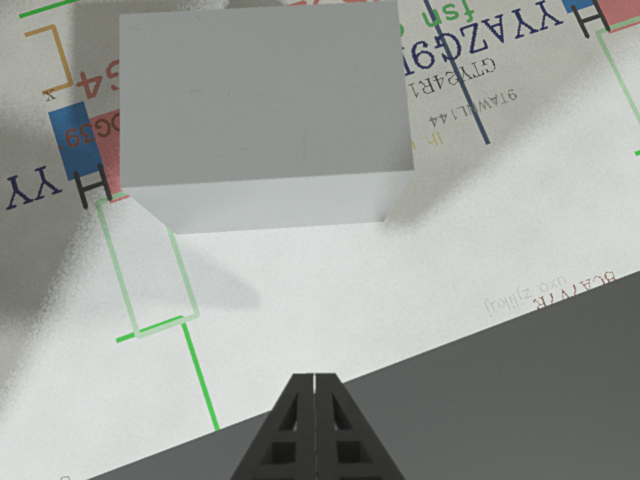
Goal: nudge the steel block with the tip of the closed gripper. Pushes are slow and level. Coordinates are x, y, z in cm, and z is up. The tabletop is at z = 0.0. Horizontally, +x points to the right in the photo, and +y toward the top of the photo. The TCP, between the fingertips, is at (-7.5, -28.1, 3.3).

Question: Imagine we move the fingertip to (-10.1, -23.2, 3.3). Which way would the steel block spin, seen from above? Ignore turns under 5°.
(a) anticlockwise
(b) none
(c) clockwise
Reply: c

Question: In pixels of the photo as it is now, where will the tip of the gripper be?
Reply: (205, 172)
